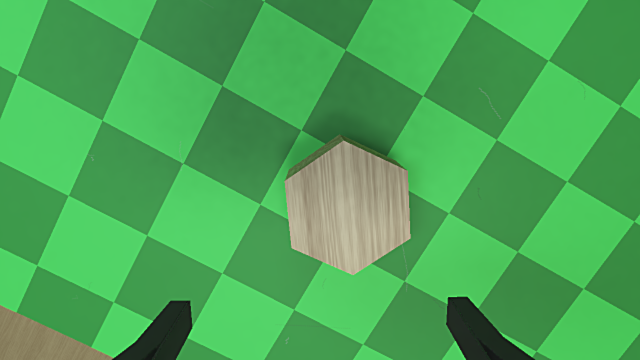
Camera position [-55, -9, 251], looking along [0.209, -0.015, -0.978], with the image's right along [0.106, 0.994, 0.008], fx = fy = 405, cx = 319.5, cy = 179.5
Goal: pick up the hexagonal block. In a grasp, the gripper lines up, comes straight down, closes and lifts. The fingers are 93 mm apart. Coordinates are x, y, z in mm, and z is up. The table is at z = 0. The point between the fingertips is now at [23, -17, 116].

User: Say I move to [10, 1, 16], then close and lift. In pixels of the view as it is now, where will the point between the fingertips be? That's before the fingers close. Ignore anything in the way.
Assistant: [345, 201]

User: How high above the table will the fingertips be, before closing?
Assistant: 16 mm

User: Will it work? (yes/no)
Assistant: yes
